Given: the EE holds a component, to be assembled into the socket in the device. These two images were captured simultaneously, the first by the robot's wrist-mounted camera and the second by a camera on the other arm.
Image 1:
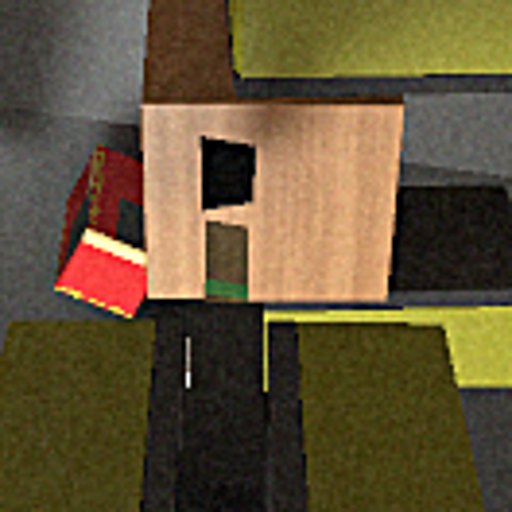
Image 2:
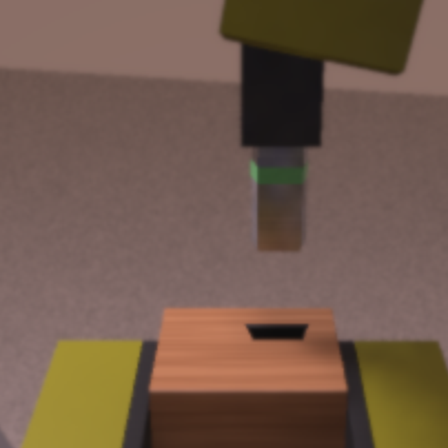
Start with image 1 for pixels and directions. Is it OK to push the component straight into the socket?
Yes. It's lined up and straight, so guide it straight in.
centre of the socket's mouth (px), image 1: [227, 174]
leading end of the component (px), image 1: [227, 249]
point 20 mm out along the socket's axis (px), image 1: [226, 296]
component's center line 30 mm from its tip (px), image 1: [224, 465]
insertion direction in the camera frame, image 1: [0.02, -0.69, 0.73]
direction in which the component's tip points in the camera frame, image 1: [0.02, -0.69, 0.73]
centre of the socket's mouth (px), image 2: [277, 331]
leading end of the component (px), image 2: [278, 247]
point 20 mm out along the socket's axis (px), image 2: [279, 194]
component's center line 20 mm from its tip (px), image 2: [281, 95]
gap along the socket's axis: 12.7 mm
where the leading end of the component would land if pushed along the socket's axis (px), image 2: [277, 331]
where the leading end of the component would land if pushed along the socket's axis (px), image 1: [227, 174]
